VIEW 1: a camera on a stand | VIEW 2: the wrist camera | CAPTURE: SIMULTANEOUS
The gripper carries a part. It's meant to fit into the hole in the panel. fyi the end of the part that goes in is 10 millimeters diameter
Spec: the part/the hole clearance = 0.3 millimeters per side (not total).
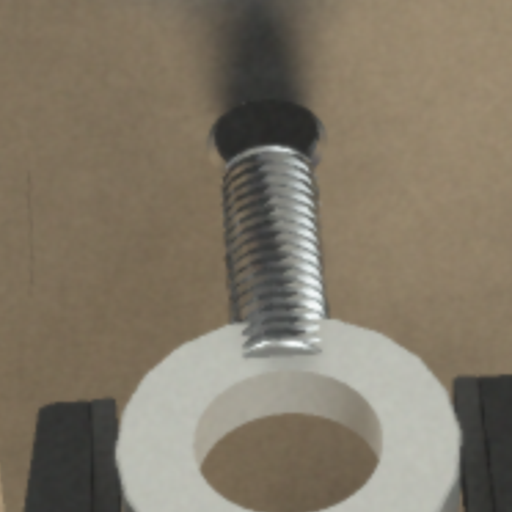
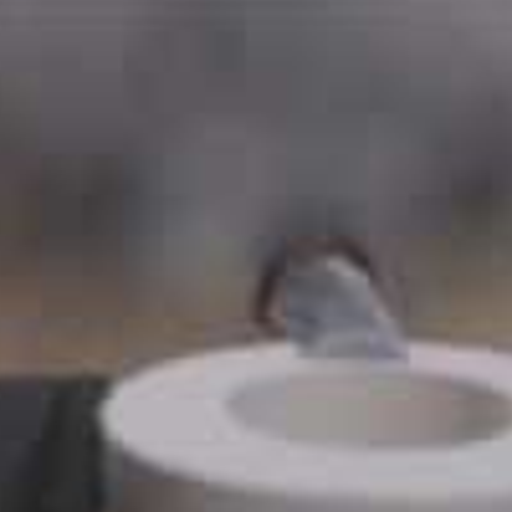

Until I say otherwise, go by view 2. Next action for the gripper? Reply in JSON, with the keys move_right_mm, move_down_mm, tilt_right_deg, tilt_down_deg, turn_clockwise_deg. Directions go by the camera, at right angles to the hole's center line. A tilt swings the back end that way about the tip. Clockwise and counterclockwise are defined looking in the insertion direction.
{"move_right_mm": 0.1, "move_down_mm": 0.0, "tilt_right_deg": 0, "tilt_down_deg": 0, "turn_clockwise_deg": 0}
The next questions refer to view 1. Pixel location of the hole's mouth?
(267, 143)
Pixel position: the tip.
(269, 178)
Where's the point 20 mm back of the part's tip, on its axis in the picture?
(279, 324)
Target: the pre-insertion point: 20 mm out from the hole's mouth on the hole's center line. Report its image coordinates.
(277, 286)
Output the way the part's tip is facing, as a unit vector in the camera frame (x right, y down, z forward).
[-0.04, -0.63, 0.77]
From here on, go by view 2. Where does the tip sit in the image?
(325, 314)
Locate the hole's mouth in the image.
(321, 301)
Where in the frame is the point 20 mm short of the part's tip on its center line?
(346, 377)
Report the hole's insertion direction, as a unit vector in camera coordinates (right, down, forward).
[0.00, -0.12, 0.99]
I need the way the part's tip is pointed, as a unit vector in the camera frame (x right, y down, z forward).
[0.00, -0.12, 0.99]
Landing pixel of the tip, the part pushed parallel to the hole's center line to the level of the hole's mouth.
(320, 301)
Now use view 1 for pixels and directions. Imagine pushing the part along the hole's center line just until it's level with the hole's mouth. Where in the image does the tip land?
(266, 143)
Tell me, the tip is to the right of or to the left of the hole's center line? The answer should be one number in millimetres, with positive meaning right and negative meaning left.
0
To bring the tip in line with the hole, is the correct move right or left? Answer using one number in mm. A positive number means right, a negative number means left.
0
